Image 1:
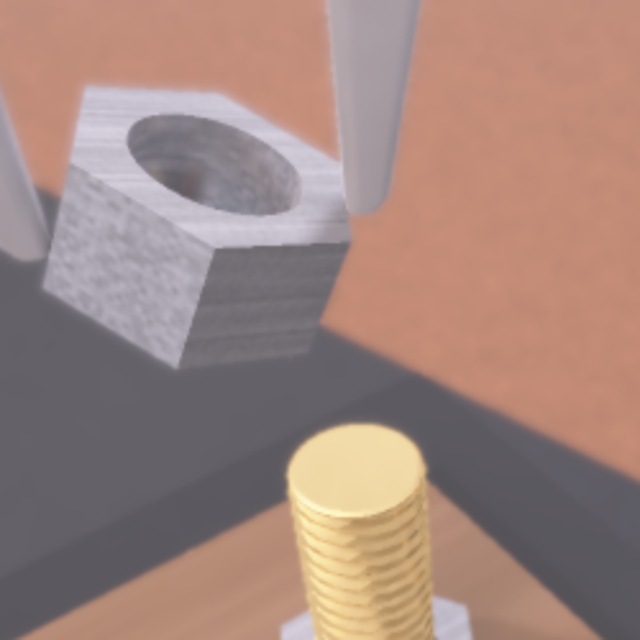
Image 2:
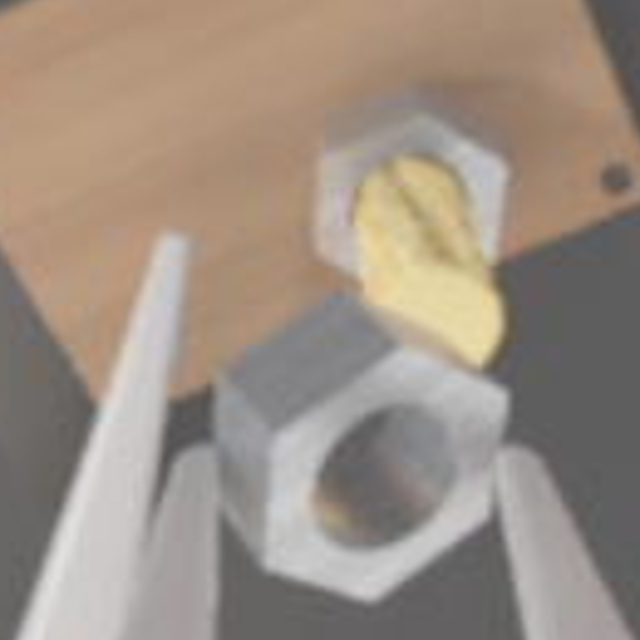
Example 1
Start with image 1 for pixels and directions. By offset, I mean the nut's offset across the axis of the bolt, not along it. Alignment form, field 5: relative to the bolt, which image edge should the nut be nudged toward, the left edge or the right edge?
Right edge
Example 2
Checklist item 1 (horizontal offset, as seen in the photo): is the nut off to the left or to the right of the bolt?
Left
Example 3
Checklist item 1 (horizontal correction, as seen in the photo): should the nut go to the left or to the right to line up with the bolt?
Right
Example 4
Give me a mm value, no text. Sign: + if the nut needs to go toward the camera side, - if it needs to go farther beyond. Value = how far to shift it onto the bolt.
3.9
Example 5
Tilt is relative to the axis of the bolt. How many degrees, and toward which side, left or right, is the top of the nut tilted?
24 degrees, right
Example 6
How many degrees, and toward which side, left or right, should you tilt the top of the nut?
24 degrees, left
